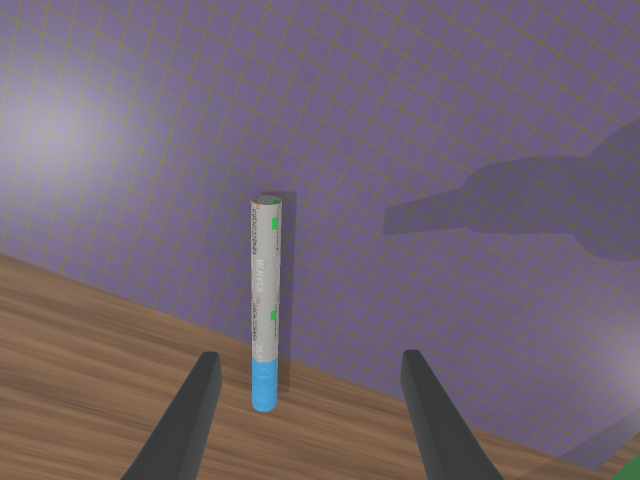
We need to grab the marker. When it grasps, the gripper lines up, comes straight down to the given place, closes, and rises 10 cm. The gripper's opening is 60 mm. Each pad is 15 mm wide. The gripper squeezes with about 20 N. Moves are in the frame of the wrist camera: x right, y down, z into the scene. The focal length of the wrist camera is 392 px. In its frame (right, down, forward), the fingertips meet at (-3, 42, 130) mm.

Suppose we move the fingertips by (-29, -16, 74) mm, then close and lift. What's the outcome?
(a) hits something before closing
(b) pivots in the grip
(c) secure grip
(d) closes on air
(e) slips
d

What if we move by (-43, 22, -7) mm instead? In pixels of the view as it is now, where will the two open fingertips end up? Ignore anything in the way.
(77, 446) and (270, 444)

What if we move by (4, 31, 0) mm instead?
(233, 460) and (413, 457)
